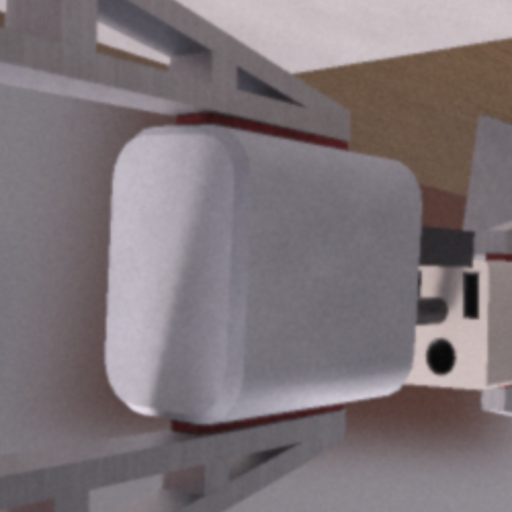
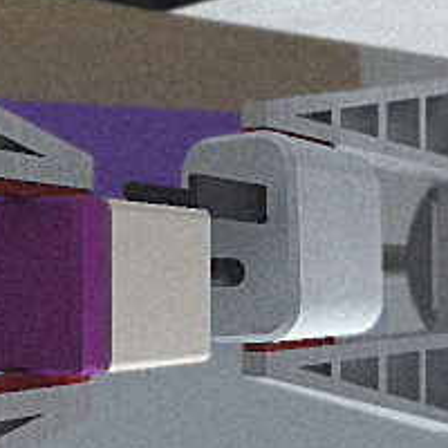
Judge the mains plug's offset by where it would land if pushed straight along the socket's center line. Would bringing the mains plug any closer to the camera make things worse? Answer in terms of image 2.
No
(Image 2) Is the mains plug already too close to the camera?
No
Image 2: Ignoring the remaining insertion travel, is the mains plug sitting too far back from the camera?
Yes.
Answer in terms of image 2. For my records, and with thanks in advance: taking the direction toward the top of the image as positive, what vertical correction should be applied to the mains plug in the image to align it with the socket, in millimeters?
-8.1 mm
